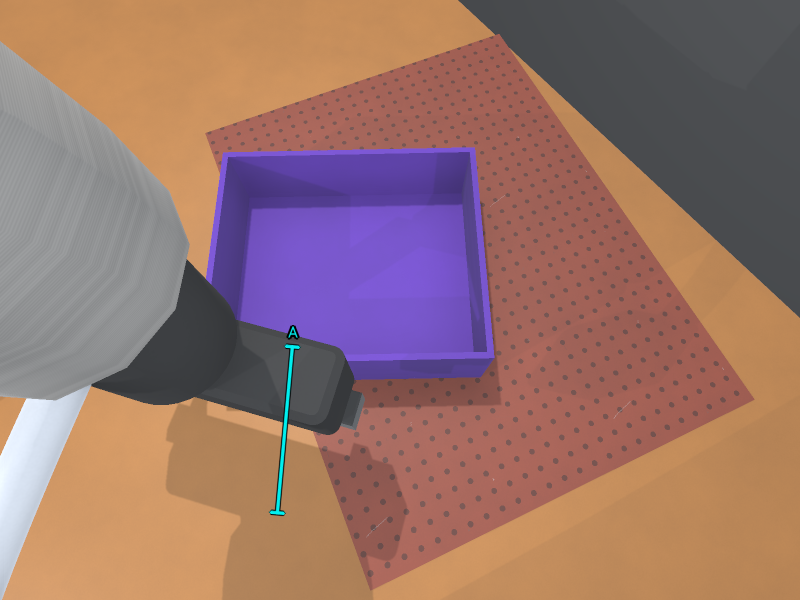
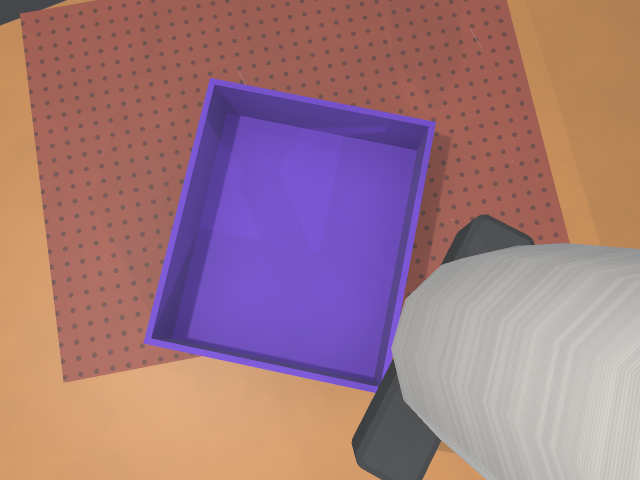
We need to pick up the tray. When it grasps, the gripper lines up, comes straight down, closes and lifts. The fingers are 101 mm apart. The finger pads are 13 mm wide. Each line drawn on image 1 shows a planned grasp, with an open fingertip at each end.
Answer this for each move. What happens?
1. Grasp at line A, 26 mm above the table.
It's held firmly, and lifts cleanly.
